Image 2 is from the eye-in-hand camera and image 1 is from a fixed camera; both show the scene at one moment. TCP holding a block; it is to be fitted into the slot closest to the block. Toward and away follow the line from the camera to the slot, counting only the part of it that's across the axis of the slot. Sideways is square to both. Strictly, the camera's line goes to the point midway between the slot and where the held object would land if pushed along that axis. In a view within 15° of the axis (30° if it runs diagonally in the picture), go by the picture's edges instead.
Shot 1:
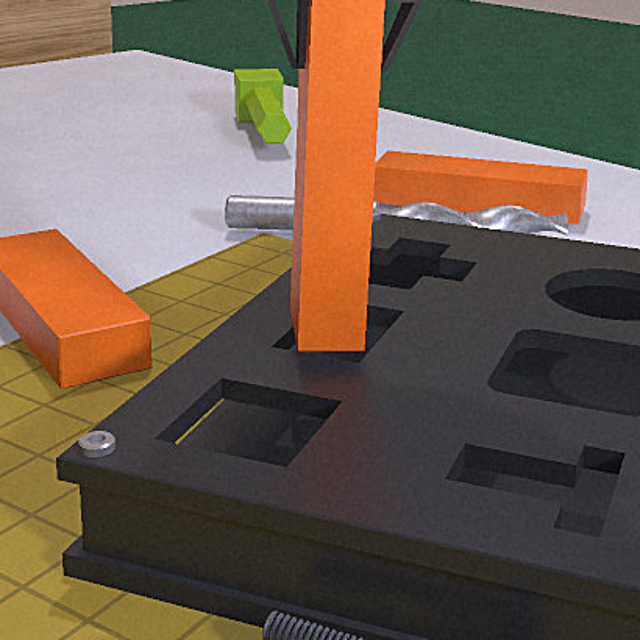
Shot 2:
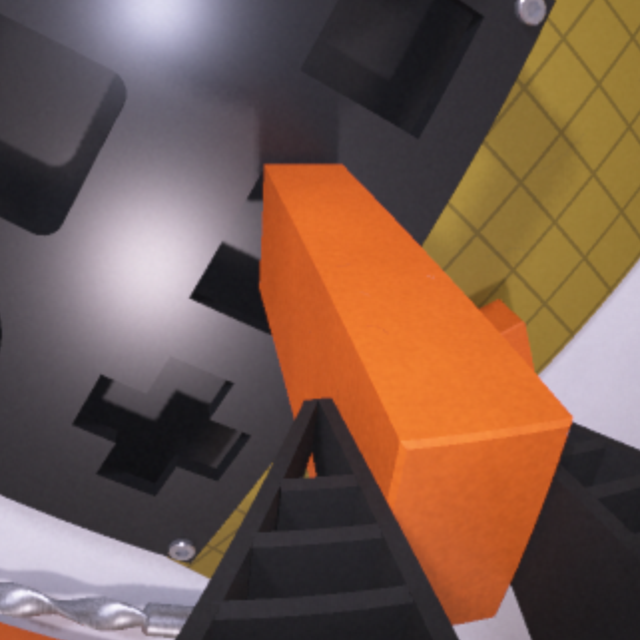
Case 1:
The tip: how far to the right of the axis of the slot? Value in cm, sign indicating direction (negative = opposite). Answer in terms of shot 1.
-0.35

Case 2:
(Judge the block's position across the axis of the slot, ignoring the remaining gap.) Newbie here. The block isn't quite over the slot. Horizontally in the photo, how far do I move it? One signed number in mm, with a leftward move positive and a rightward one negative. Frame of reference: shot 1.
-3.5 mm

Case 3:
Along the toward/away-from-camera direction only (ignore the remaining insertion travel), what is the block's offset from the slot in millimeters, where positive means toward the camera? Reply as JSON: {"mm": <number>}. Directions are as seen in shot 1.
{"mm": 7.5}

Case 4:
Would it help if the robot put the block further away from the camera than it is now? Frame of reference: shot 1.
Yes

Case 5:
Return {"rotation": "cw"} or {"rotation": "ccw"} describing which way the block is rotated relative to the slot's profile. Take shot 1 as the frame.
{"rotation": "ccw"}

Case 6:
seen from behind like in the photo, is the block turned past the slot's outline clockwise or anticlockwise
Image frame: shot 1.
anticlockwise

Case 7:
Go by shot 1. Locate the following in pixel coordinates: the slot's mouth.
[340, 328]

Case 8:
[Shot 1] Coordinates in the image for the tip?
[325, 329]

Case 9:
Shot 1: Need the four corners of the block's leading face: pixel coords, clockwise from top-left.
[292, 309], [349, 308], [361, 351], [299, 351]

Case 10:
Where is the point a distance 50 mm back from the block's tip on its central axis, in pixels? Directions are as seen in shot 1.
[335, 122]

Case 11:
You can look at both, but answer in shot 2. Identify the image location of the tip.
[300, 227]

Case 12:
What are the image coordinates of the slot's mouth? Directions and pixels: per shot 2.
[274, 255]

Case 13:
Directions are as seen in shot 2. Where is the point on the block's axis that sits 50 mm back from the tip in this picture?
[367, 358]

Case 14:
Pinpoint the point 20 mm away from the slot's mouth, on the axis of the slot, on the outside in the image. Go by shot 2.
[293, 298]

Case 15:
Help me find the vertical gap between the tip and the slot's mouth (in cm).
0.31 cm

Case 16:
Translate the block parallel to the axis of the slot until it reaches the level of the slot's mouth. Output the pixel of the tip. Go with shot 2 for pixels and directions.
[296, 221]

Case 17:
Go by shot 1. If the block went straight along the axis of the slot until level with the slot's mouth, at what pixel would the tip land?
[325, 341]

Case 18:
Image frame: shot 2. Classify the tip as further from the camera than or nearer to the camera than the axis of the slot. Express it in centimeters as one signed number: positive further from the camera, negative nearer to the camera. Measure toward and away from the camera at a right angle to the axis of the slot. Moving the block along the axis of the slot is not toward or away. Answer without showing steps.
-0.42
